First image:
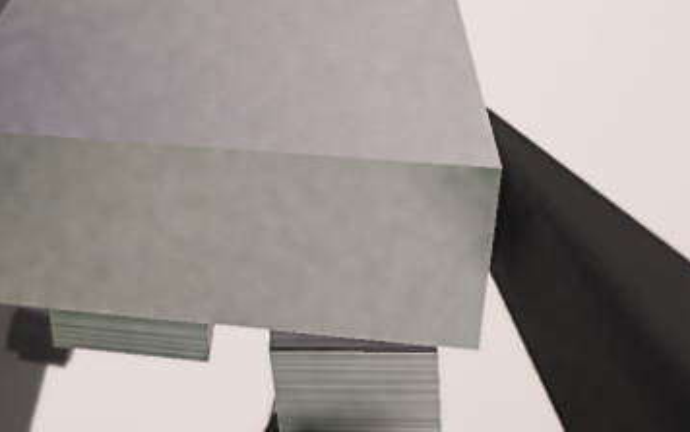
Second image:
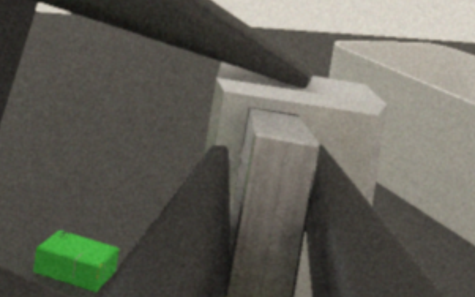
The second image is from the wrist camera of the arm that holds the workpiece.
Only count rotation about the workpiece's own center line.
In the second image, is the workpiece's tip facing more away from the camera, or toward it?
Away
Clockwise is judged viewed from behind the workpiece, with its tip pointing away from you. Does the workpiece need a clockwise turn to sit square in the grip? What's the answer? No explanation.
No
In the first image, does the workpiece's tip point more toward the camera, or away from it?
Toward
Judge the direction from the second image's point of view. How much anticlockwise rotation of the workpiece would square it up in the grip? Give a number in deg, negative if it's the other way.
+11
